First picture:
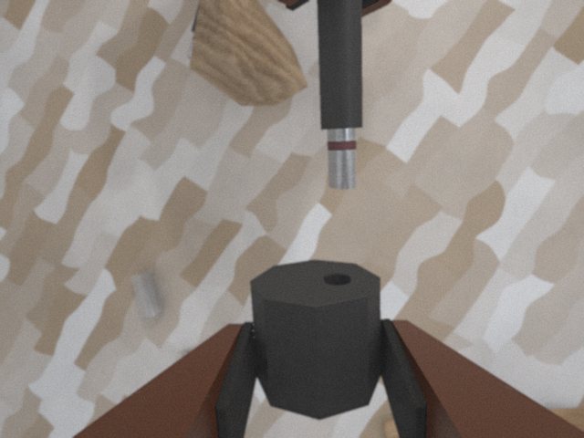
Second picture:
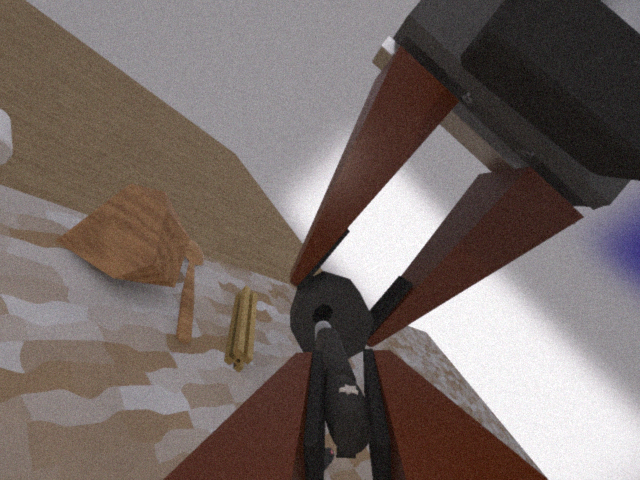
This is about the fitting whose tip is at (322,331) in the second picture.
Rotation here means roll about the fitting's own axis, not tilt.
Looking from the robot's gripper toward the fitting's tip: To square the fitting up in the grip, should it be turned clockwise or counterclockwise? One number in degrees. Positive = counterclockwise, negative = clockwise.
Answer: 7
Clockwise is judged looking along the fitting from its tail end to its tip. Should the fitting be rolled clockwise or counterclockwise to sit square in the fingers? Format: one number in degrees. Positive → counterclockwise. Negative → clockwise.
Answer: 7
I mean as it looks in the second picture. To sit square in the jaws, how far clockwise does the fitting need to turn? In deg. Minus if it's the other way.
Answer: -7
